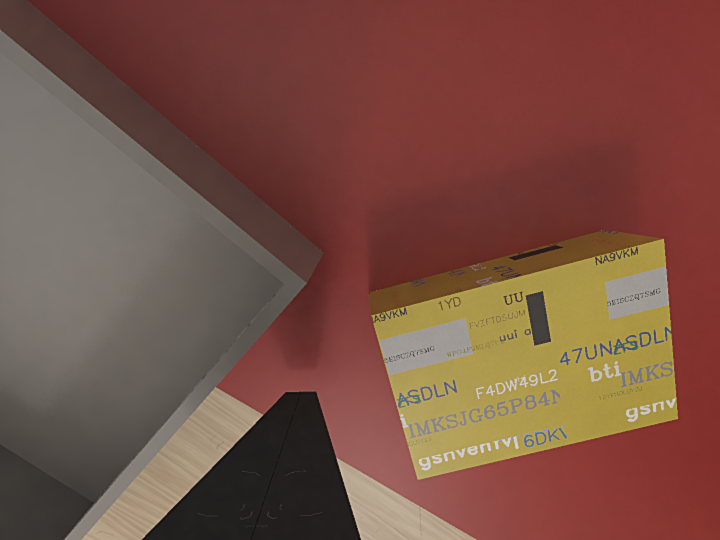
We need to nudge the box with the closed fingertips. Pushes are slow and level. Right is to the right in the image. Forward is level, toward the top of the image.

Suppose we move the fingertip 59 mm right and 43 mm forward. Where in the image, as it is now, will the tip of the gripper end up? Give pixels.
(458, 297)

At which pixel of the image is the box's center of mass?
(513, 351)

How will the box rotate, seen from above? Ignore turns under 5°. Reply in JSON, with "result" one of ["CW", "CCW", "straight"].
{"result": "CW"}
